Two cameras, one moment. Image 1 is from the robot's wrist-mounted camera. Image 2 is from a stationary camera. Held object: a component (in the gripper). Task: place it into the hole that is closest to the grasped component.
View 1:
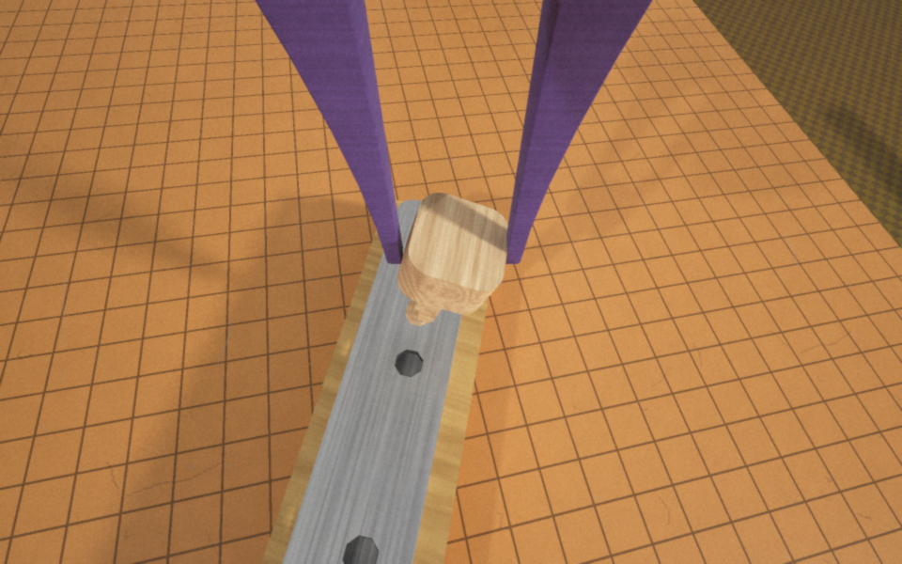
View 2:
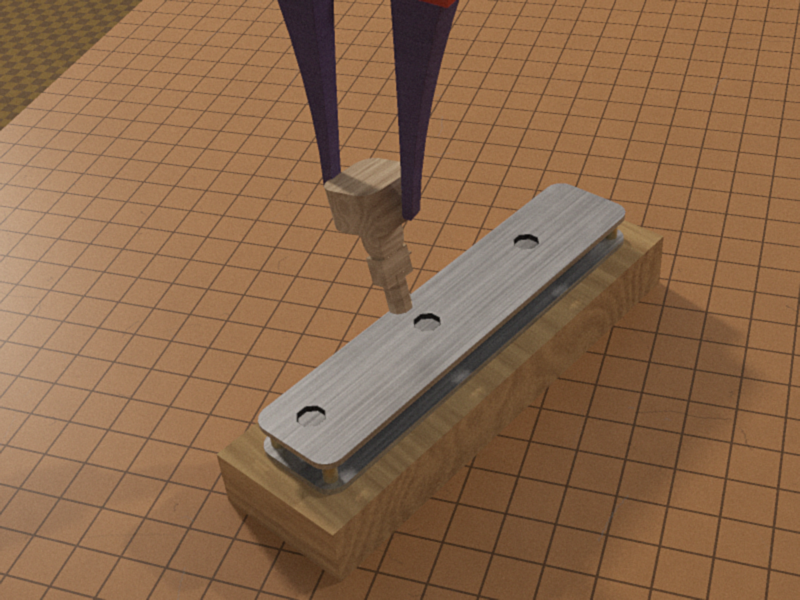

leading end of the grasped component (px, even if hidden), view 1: (417, 314)
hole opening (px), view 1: (408, 362)
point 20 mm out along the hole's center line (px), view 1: (408, 341)
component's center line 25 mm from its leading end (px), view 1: (435, 283)
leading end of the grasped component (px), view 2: (401, 308)
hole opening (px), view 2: (427, 322)
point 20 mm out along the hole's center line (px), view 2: (423, 278)
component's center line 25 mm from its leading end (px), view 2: (384, 244)
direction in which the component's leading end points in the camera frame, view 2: [0.22, 0.84, 0.49]
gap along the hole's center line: 14.6 mm
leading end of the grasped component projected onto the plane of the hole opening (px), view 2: (404, 339)
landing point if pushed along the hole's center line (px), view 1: (417, 332)
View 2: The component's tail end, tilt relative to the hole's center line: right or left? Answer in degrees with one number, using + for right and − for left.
-7.8
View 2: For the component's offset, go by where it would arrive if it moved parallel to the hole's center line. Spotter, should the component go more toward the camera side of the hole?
No
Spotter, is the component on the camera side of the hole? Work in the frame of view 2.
Yes
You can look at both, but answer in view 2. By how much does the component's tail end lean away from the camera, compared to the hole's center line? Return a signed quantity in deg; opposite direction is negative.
+9.8
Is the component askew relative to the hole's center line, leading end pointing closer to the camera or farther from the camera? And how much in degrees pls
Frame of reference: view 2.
9.8 degrees closer
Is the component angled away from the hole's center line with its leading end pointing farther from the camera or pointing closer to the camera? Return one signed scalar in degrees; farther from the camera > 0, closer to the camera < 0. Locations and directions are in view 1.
+4.4
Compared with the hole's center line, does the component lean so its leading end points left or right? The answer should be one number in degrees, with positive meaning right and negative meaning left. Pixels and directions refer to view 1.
-11.7
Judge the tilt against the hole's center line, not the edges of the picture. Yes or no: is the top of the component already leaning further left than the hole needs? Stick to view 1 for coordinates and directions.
no
